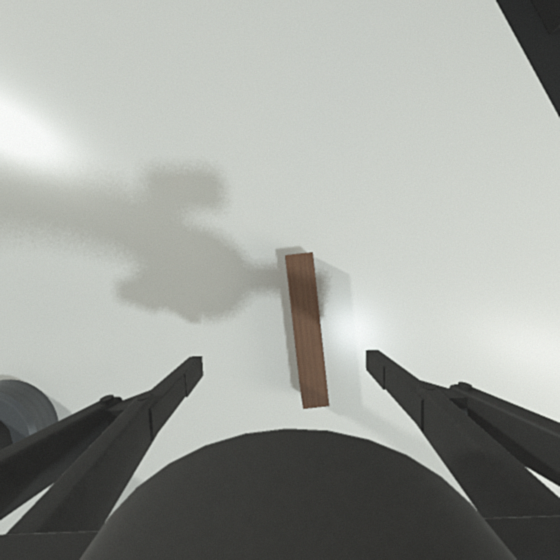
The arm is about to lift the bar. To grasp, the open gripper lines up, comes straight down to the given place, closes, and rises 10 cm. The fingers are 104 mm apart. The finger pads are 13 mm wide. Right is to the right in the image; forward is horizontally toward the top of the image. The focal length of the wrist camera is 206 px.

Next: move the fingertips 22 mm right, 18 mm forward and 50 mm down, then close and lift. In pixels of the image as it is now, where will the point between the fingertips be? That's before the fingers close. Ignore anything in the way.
(308, 317)

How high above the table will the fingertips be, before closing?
11 mm

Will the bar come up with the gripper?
Yes

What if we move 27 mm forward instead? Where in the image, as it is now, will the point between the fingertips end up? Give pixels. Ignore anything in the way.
(284, 320)

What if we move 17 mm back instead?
(284, 388)

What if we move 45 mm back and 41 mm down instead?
(283, 393)
